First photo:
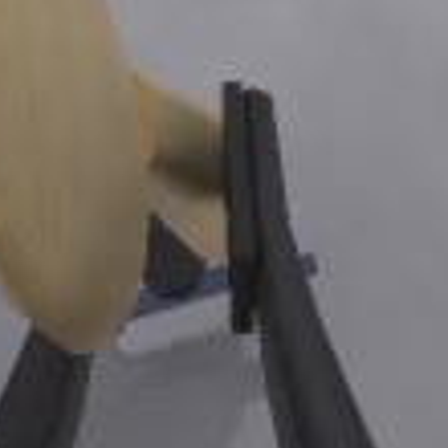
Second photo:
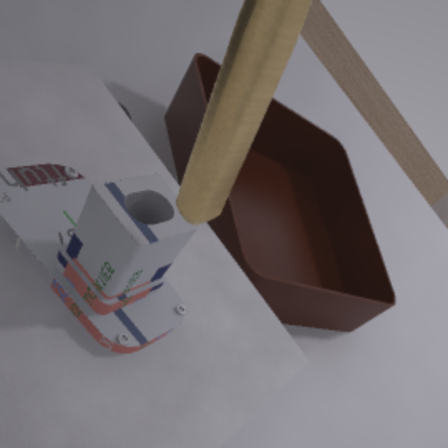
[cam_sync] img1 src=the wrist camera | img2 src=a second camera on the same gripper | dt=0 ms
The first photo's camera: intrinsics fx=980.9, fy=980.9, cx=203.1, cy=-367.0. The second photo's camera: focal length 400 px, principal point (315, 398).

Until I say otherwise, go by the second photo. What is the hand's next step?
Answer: Swing the grasped workpiece's tail end 10° right and 5° toward the camera, pivoting on its bottom. Move the grasped workpiece 12.8 mm left and 8.2 mm away from the camera. Then guide it straight in.

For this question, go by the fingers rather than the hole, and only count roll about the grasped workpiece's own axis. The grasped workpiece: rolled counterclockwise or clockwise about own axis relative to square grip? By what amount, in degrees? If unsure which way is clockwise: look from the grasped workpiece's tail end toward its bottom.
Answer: 14° counterclockwise

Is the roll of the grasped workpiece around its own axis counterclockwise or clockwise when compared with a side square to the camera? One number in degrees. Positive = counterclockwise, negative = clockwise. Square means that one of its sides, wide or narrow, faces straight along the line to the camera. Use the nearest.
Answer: -31

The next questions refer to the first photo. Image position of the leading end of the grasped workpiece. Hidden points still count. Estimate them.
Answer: (259, 212)

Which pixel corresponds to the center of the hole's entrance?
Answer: (168, 236)

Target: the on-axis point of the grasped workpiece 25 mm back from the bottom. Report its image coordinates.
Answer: (243, 201)

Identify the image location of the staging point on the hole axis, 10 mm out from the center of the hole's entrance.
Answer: (169, 230)

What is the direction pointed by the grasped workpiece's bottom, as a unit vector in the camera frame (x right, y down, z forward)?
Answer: [0.14, 0.55, 0.82]

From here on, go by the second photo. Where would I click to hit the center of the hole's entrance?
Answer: (150, 207)

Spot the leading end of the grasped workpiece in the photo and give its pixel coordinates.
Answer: (195, 216)

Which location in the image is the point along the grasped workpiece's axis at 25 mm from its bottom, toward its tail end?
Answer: (222, 147)

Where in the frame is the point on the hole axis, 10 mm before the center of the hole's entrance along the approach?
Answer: (161, 187)

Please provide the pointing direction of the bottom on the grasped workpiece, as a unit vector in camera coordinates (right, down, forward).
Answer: [-0.53, 0.47, 0.71]

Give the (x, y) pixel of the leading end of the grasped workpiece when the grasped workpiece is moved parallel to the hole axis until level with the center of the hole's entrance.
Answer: (175, 245)

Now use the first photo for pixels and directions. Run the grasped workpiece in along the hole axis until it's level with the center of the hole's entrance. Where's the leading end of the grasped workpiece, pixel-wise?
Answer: (252, 223)

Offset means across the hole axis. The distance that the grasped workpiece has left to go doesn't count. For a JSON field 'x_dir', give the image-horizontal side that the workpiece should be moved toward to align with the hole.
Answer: left

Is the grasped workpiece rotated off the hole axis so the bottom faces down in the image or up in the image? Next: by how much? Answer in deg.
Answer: 3° up

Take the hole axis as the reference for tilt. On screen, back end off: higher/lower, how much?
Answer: Lower, 3°
